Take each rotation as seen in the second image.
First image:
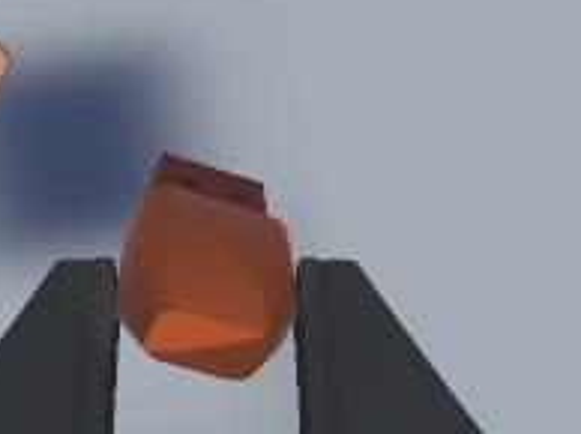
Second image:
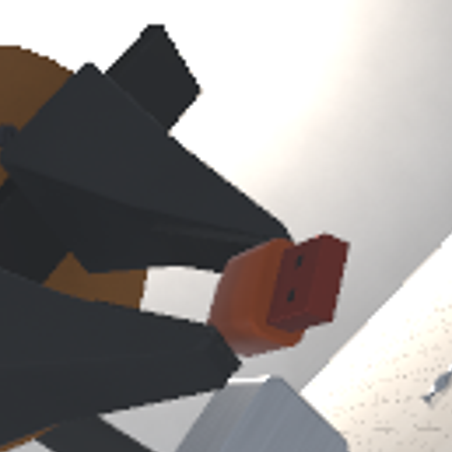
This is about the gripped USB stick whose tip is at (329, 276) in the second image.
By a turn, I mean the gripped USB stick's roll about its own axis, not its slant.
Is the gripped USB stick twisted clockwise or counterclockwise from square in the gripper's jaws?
Counterclockwise
